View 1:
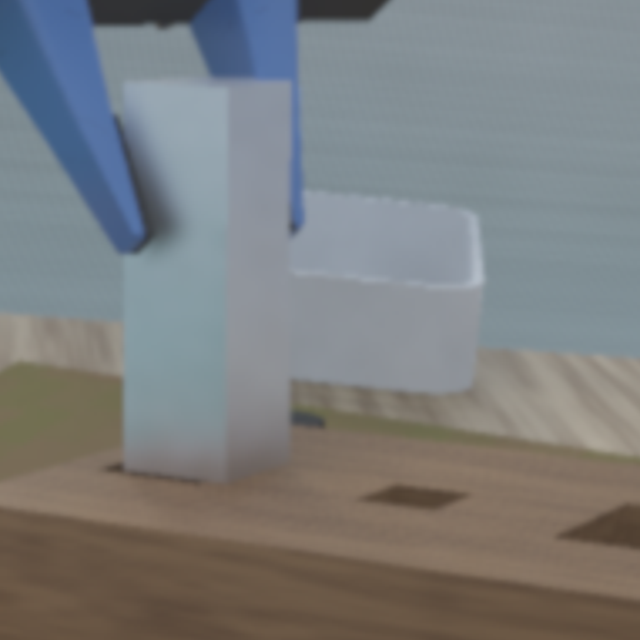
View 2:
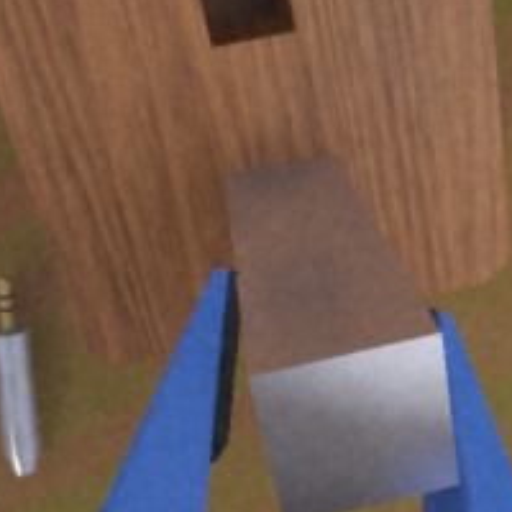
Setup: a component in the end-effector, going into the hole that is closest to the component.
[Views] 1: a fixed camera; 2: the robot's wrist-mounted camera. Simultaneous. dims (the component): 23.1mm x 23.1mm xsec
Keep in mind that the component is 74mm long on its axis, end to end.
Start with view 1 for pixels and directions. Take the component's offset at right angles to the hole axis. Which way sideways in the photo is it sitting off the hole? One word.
right
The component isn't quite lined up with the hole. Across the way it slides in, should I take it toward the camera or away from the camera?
away
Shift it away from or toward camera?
Away
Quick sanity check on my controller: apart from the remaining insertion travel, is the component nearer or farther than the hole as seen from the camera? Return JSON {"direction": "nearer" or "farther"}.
{"direction": "nearer"}
